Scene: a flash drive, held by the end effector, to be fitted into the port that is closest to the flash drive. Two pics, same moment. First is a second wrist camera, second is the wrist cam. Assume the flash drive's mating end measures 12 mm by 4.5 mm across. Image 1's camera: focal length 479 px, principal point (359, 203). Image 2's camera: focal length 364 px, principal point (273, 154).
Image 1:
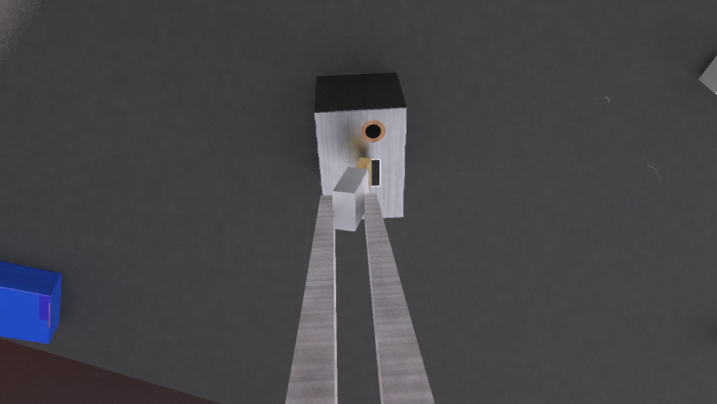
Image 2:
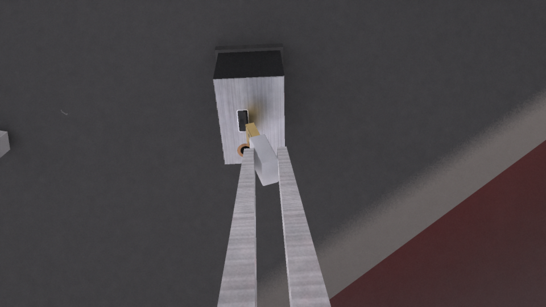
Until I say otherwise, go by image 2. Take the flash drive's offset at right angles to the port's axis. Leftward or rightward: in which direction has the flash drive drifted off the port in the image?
Rightward

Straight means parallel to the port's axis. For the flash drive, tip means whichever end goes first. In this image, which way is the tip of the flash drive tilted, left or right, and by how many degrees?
Left, 17.6 degrees

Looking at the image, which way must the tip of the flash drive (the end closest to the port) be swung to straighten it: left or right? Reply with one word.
right

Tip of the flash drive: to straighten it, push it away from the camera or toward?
Away

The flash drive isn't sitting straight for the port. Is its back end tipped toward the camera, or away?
Away

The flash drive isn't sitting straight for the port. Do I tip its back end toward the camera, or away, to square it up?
Toward

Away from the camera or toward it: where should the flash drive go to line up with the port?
Toward it
